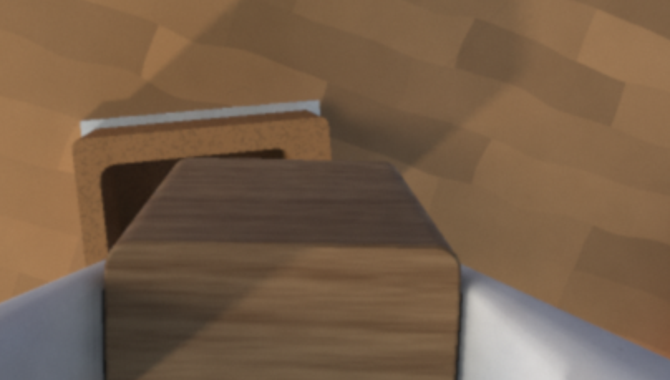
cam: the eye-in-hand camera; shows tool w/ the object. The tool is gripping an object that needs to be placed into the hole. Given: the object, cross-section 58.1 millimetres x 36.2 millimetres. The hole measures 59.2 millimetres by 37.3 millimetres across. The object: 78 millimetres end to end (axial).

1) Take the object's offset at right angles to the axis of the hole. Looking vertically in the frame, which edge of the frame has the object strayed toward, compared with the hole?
The top edge

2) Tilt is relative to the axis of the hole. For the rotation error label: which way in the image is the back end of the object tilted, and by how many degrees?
Left, 6°

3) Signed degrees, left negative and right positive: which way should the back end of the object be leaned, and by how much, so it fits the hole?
+6°

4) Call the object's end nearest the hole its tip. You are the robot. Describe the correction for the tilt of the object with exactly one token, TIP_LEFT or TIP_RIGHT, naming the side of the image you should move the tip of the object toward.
TIP_LEFT

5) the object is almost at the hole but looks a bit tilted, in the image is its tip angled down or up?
its tip is angled up.

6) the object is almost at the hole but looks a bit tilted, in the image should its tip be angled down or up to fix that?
its tip should be angled down.

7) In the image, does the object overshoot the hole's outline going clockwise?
Yes.

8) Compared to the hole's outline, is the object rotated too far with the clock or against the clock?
with

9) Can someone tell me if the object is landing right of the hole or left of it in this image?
It's landing right of it.
